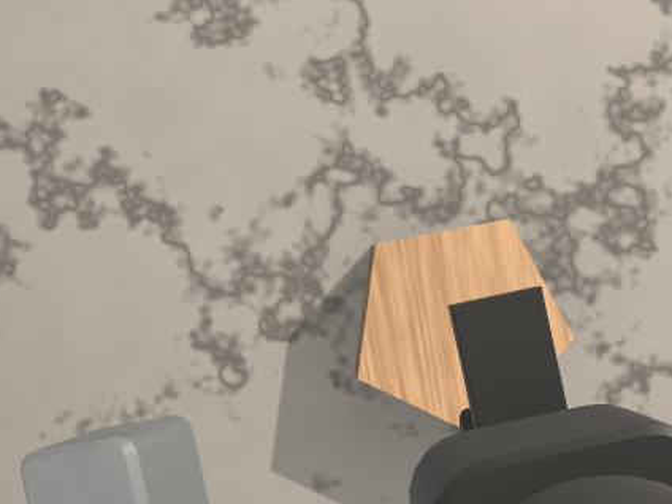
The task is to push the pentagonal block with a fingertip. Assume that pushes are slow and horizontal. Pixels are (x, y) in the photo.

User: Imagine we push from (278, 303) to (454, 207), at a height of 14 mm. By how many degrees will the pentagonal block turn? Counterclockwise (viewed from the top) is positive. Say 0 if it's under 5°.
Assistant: -43
